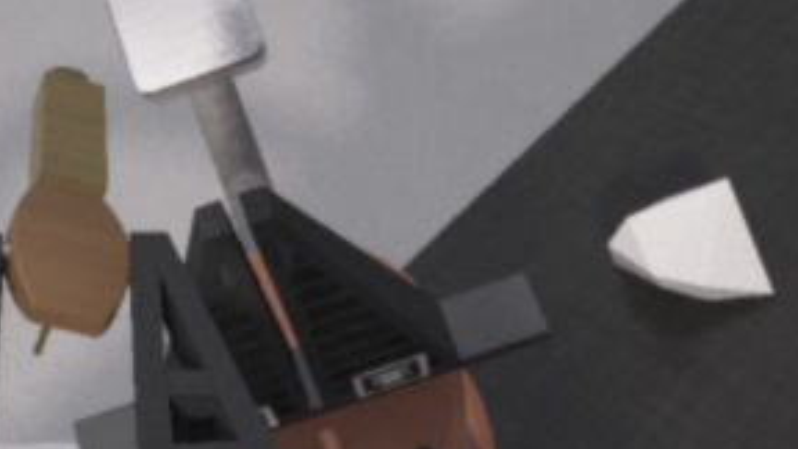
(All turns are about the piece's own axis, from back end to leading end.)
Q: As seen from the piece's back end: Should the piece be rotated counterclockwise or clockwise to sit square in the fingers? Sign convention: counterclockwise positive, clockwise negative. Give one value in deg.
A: +18

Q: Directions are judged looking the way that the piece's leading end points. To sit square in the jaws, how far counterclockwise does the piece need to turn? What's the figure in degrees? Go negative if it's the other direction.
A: +18

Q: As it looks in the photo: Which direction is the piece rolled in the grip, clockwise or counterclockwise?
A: clockwise

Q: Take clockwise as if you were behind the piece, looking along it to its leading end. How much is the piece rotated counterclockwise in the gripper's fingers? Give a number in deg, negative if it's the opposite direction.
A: -18
